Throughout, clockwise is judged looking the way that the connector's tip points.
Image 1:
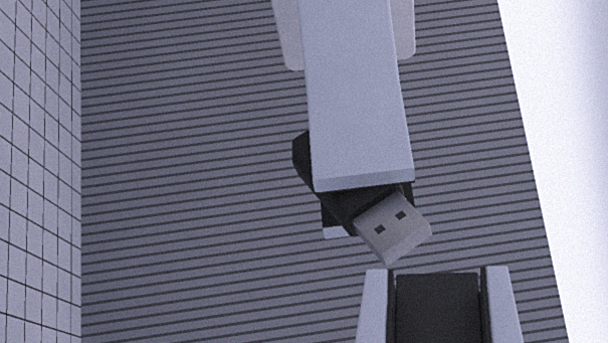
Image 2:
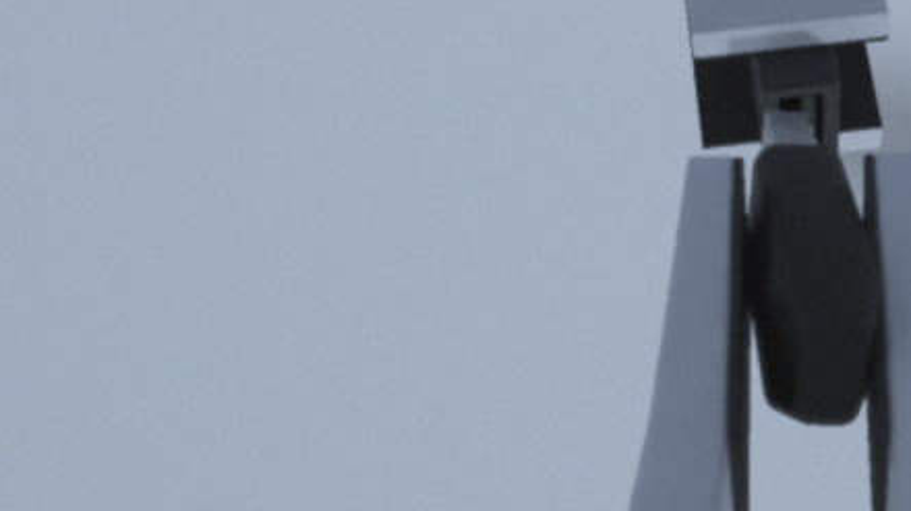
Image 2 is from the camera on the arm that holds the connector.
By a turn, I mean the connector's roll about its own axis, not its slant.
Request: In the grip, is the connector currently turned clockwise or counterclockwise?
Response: Clockwise
